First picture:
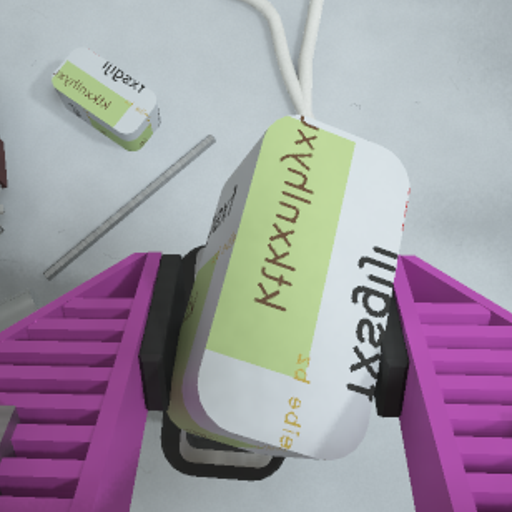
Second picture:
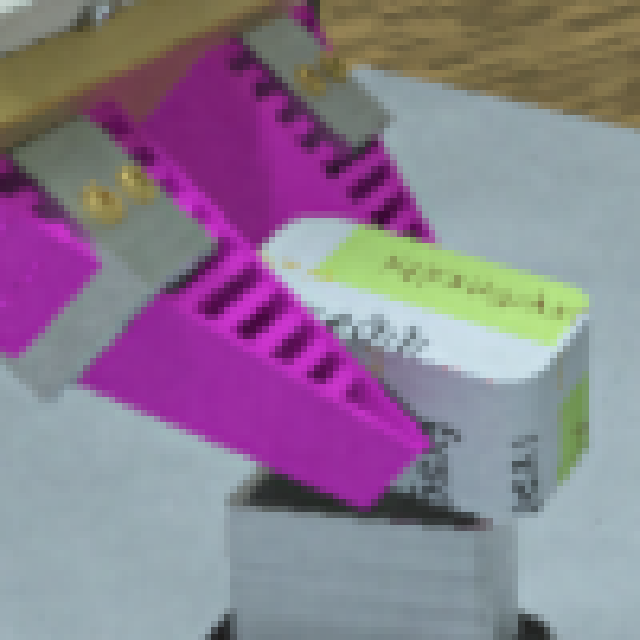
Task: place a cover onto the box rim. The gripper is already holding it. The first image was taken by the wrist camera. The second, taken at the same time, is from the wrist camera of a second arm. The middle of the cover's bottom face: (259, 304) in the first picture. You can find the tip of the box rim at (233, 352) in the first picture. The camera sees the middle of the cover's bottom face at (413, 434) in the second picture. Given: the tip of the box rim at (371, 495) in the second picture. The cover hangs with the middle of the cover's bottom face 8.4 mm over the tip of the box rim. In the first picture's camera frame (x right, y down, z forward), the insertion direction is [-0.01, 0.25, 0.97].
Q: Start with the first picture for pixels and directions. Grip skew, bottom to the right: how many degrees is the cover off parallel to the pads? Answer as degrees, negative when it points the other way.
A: -19
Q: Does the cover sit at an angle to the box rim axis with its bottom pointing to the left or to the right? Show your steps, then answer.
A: Bottom at (259, 304)
10 mm back along its center line: (288, 288)
If it were straight, that would be at (265, 293)
The difference has a component of 23.9 px to the right
At about 9.24 px/mm, that's 23.9 / 9.24 = 2.6 mm
Its top leans asin(2.6 / 10) = 15° that way, so its bottom points to the left
Answer: left
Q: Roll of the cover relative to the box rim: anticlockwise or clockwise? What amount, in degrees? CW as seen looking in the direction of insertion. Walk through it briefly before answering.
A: Across its bottom, its midline runs from (194, 282) to (322, 326)
Matched to the box rim, that would run from (191, 296) to (324, 312)
So it's rolled about 12° clockwise
Answer: 12° clockwise
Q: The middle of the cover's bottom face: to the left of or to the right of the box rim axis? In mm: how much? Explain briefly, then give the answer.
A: Bottom at (259, 304), box rim at (233, 352)
Gap along the axis ≈ 8.4 mm
Pushed straight on, it lands at (255, 311)
Its miss has a component of 22.8 px to the right
Scale that way ≈ 7.5 px/mm
Offset = 22.8 / 7.5 = 3.0 mm
Answer: 3.0 mm right
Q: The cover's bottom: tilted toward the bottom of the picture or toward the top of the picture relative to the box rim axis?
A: down
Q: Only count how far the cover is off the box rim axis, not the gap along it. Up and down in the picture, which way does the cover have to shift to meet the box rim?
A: Down
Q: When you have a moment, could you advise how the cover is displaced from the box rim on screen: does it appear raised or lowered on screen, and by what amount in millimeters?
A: Raised, 5.3 mm
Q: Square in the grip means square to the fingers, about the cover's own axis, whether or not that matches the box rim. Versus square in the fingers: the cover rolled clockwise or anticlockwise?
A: clockwise
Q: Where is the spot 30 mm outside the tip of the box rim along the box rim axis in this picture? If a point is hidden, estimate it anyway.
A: (241, 336)
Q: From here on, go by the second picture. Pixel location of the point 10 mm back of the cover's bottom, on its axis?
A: (411, 353)
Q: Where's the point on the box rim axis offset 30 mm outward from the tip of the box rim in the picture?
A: (361, 215)
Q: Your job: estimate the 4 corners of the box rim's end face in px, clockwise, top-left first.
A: (262, 461), (520, 485), (488, 533), (220, 506)
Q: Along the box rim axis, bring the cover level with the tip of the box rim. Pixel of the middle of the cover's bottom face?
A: (416, 511)
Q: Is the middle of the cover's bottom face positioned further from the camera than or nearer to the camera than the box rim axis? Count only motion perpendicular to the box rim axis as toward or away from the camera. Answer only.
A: nearer
